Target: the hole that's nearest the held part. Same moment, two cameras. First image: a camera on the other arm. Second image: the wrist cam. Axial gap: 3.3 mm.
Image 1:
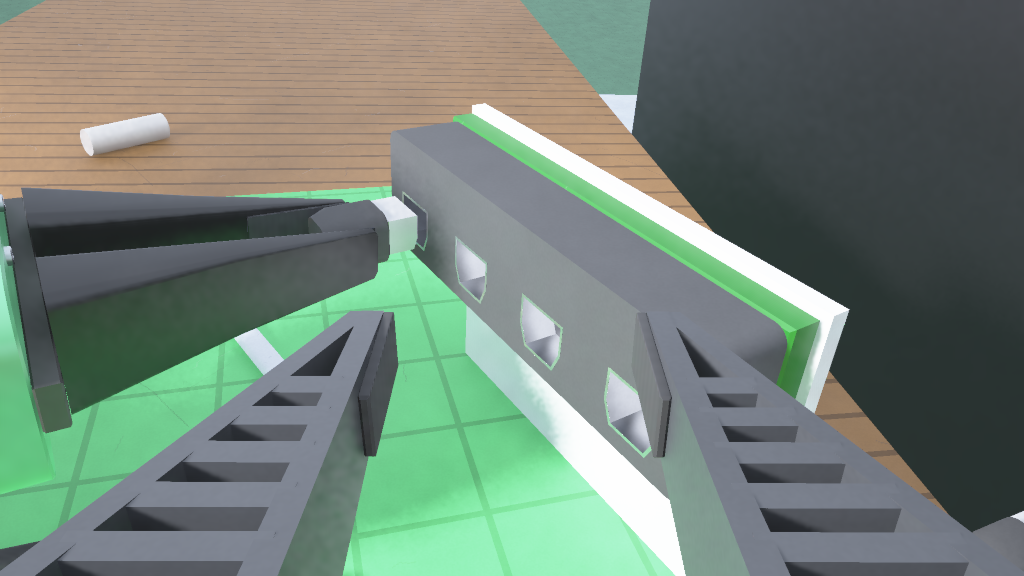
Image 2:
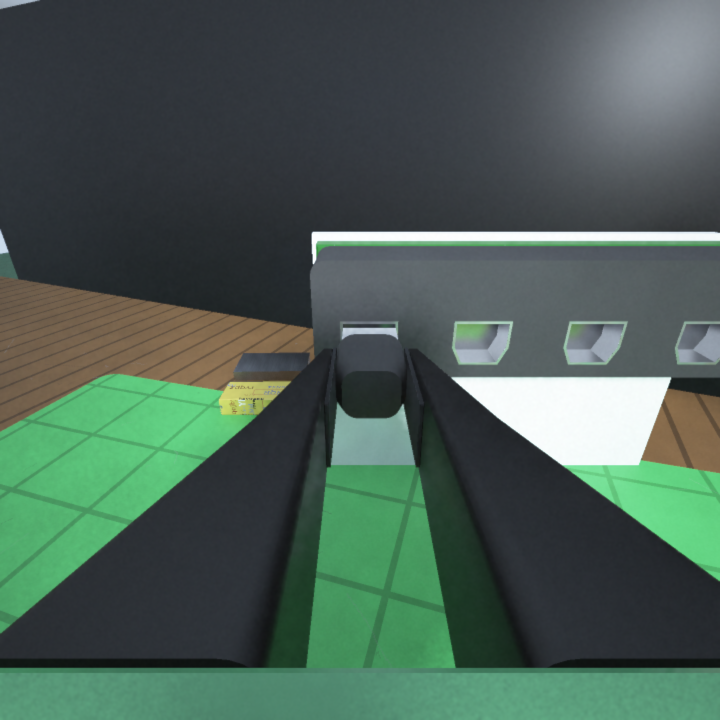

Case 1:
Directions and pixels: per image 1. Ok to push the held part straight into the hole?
Yes. It's lined up and straight, so slide it straight in.
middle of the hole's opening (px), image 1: (415,222)
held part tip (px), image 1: (406,223)
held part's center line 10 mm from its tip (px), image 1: (380,229)
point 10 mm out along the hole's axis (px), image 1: (389,227)
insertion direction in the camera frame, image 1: [0.84, -0.23, 0.49]
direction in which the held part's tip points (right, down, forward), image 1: [0.84, -0.23, 0.49]
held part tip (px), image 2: (369,346)
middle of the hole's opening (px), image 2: (368,343)
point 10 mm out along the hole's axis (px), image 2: (369,355)
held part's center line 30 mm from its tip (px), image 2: (371,390)
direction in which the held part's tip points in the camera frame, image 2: [0.00, -0.44, 0.90]
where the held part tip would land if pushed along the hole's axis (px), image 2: (368,343)
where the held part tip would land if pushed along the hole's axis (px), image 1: (415,221)

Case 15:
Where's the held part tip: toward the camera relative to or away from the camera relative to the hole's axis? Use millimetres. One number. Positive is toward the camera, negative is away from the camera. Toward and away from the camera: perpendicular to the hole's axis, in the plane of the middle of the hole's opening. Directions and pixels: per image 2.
0.2
